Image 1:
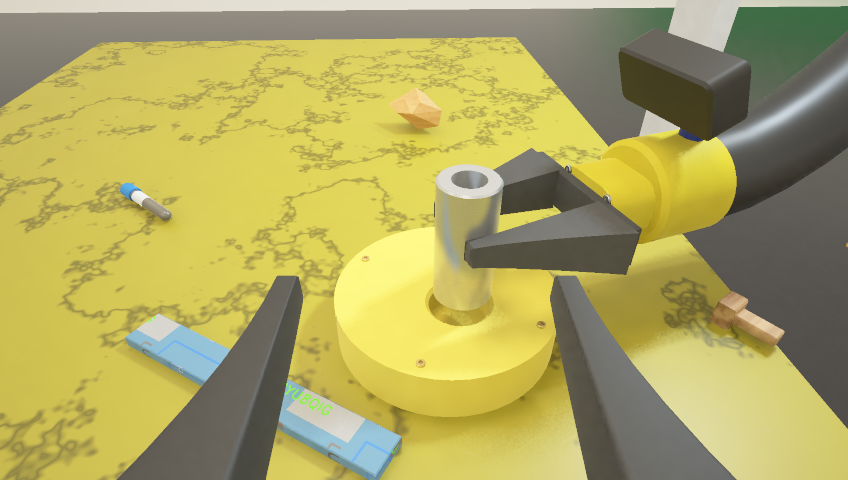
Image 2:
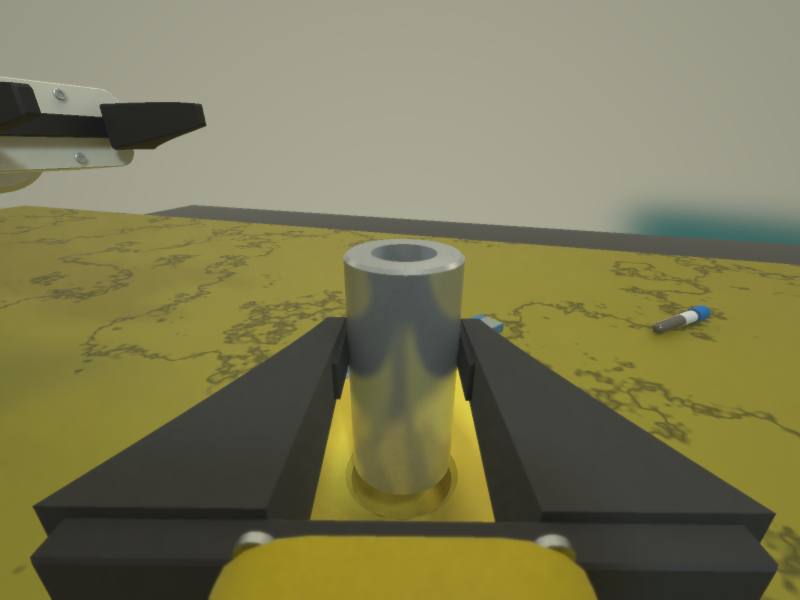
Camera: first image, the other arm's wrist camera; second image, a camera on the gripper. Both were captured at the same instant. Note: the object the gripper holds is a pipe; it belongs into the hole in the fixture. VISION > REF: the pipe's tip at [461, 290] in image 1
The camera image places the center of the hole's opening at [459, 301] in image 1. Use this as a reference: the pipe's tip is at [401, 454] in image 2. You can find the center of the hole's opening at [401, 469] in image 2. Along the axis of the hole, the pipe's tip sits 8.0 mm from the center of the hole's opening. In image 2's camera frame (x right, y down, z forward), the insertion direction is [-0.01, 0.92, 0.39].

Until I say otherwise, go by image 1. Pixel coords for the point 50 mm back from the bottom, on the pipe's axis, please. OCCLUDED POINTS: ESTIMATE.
[467, 214]

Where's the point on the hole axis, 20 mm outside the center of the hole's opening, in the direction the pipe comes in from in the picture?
[461, 274]

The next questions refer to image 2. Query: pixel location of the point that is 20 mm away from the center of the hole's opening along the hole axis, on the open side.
[402, 423]

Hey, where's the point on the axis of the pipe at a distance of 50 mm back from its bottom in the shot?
[403, 319]

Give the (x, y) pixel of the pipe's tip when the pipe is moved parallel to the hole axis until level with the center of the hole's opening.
[401, 472]

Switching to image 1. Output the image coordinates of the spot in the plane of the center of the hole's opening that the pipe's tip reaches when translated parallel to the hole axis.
[461, 300]

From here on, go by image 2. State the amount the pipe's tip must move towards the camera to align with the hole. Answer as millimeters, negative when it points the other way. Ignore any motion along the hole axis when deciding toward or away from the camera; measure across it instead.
-1.1

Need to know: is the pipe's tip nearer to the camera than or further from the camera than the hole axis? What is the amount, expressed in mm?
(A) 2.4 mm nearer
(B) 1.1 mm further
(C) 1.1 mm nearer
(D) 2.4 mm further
C

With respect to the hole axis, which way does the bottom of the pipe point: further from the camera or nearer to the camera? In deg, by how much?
0°

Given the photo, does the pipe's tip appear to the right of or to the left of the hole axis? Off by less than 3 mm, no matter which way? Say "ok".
ok

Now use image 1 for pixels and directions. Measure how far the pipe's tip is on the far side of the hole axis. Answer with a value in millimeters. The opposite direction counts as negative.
+0.6
